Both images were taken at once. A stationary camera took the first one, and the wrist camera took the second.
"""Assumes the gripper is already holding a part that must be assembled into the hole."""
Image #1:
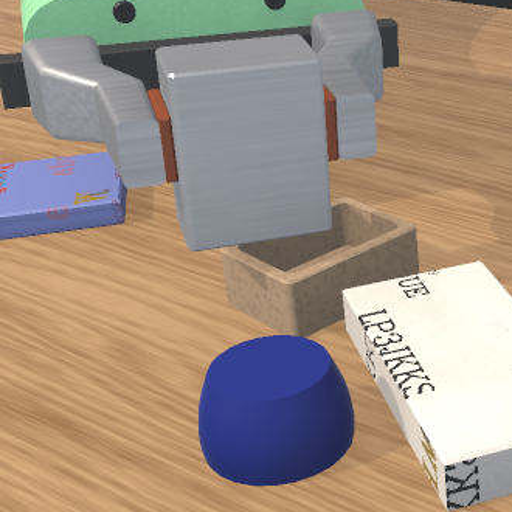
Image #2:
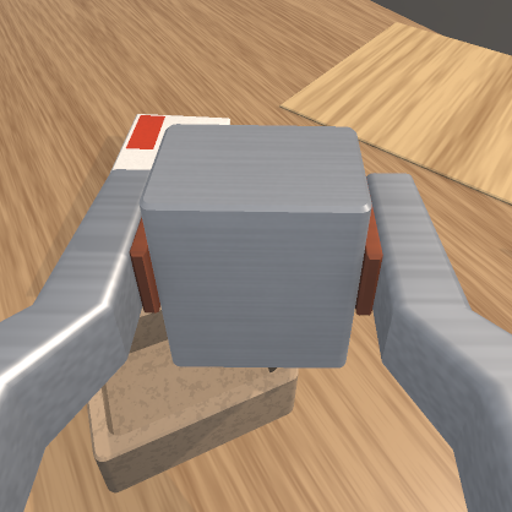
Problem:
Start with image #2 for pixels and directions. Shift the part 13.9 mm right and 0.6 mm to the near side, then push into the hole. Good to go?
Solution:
Not yet. That move goes the wrong way. Swing the part's tail end 2° right, pivoting on its lower end. Twist it 25° counterclockwise, as seen from its tail end. Move the part 13.9 mm left and 0.6 mm to the near side. Then push it straight in.
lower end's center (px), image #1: (254, 223)
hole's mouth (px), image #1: (319, 236)
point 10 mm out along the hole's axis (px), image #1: (314, 194)
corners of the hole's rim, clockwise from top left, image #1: (233, 247), (343, 201), (402, 225), (291, 275)
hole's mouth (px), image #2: (186, 349)
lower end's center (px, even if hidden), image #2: (261, 319)
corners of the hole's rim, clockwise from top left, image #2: (92, 333), (243, 282), (283, 367), (109, 440)
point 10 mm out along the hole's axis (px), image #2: (182, 318)
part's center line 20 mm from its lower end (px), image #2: (260, 243)
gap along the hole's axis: 6.9 mm
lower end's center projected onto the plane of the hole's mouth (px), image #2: (260, 340)
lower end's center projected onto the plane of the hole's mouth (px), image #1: (258, 253)
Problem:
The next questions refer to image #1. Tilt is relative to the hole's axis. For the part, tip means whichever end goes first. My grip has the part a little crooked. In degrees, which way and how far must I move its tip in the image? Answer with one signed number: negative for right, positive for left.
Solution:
-2°
